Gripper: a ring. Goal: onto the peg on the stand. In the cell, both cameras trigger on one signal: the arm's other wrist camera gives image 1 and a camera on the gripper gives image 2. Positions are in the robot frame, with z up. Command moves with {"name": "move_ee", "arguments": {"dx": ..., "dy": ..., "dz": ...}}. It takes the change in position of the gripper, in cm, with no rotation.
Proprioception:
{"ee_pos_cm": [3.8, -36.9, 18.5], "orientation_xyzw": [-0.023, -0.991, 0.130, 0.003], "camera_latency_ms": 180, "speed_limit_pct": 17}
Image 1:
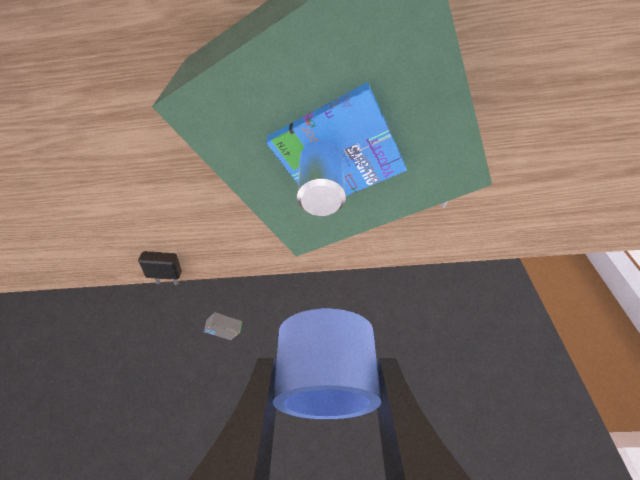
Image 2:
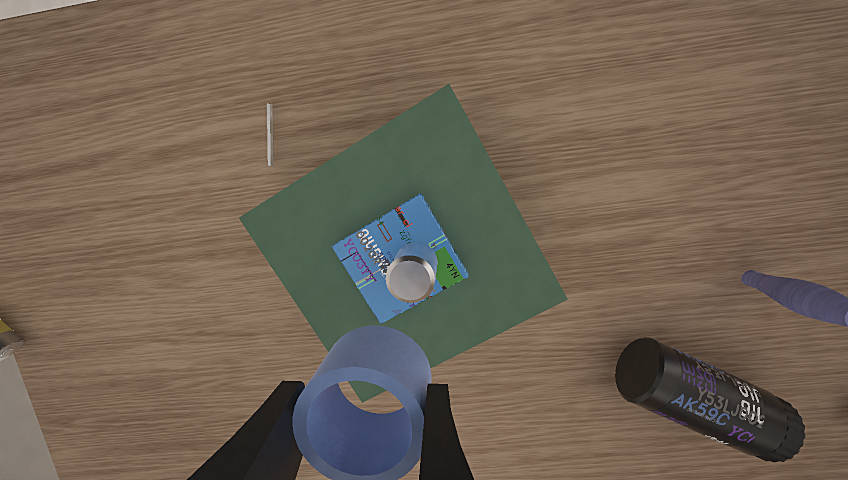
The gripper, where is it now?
[3.8, -36.9, 18.5]

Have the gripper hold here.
{"name": "move_ee", "arguments": {"dx": 0.0, "dy": 0.0, "dz": 0.0}}
